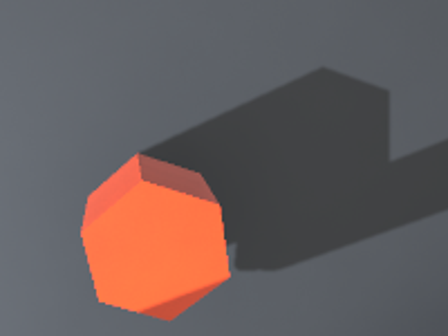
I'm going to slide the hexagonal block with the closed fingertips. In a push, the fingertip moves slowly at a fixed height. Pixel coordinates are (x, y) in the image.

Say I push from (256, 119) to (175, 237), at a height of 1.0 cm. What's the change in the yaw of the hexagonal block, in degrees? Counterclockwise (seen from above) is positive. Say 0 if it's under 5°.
-35
